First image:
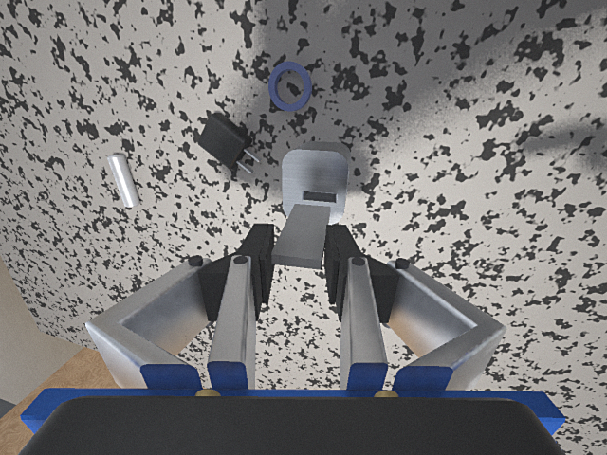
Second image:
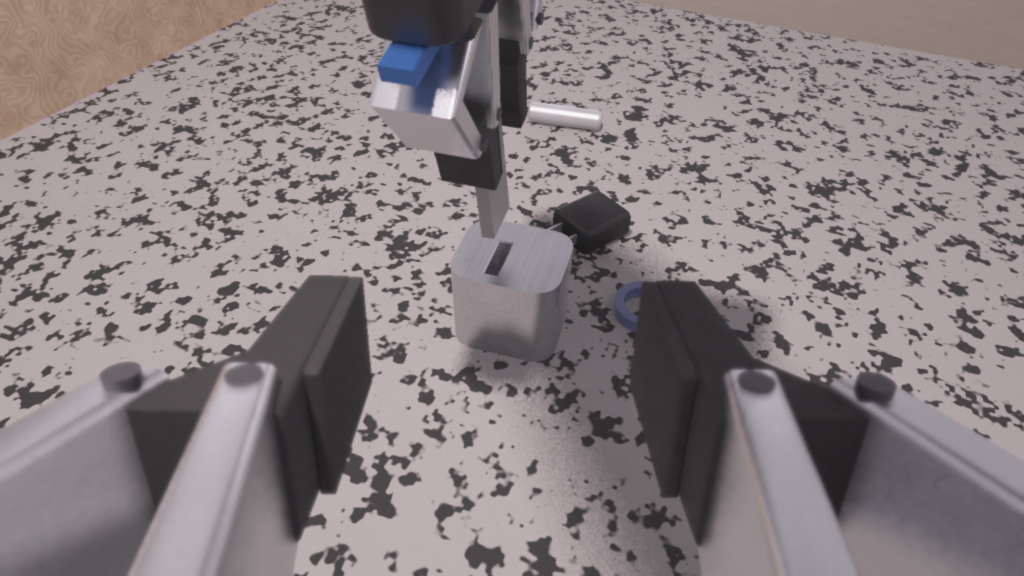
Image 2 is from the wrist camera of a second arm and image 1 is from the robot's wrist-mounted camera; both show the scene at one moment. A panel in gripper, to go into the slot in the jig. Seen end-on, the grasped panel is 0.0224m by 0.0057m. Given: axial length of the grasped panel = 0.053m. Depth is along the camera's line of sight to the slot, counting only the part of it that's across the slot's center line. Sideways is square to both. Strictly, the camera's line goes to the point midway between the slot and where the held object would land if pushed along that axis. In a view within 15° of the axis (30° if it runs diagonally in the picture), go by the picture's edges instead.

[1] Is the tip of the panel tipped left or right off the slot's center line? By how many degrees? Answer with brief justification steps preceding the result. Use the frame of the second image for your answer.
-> Tip at [496, 222]
10 mm back along its center line: [494, 203]
If it were straight, that would be at [496, 203]
The difference has a component of 2.0 px left
At about 2.35 px/mm, that's 2.0 / 2.35 = 0.9 mm
Its back end leans asin(0.9 / 10) = 5° that way, so its tip points right
=> right, 5 deg

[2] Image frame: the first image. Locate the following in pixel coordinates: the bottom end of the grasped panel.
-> [312, 209]

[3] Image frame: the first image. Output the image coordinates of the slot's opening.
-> [319, 197]

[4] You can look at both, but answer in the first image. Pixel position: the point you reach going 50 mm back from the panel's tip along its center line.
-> [297, 257]

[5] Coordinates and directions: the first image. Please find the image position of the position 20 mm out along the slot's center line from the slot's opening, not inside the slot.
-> [314, 207]

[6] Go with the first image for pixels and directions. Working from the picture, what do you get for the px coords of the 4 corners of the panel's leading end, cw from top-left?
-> [294, 203], [330, 206], [330, 214], [294, 211]

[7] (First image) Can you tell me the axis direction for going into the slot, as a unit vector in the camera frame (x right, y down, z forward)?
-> [0.21, -0.43, 0.88]

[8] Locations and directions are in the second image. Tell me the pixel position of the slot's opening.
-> [498, 257]

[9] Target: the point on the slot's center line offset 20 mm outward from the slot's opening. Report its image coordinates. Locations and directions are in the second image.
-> [498, 222]

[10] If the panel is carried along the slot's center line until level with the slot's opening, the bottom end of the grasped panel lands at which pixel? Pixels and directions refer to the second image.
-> [496, 255]

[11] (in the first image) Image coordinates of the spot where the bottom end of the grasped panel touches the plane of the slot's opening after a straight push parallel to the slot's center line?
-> [317, 199]
